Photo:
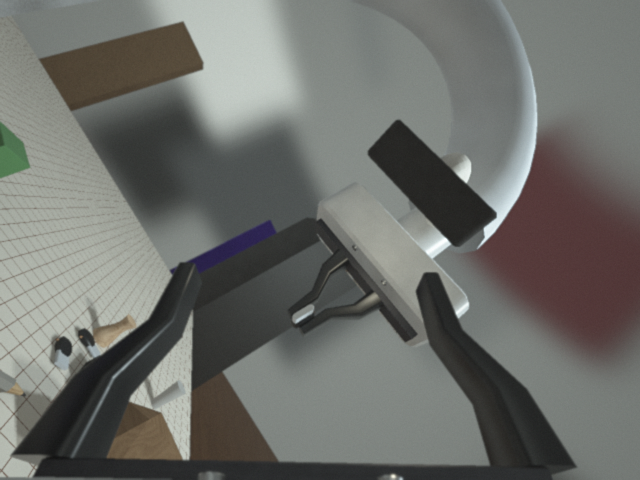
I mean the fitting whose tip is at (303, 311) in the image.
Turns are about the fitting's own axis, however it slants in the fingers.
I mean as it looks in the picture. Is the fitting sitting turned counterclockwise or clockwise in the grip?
Clockwise
